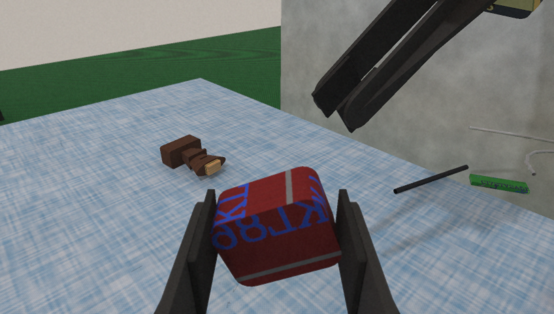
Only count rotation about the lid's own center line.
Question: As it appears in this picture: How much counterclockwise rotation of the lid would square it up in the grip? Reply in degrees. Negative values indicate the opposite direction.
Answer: -21

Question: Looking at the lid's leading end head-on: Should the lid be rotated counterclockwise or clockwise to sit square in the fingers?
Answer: counterclockwise
